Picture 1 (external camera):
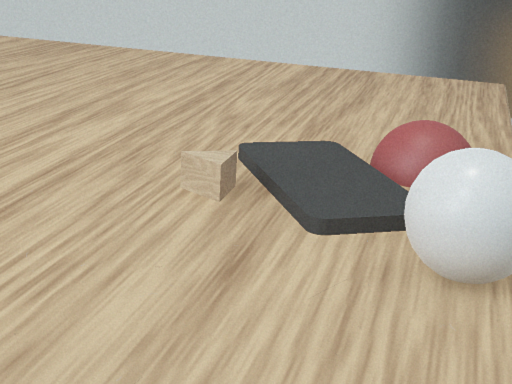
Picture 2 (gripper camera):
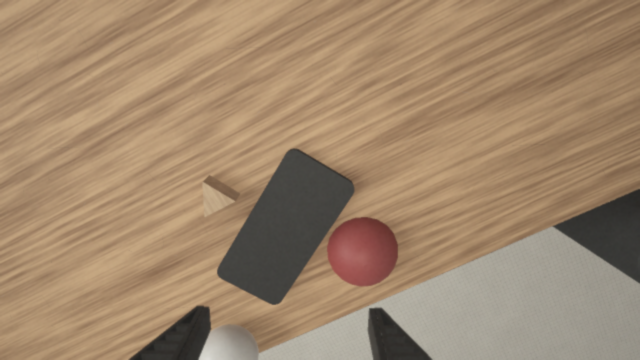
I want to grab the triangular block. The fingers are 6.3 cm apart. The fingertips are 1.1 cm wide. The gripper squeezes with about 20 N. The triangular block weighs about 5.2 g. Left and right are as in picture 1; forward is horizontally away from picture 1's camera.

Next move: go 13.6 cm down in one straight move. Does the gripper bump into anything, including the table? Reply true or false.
false
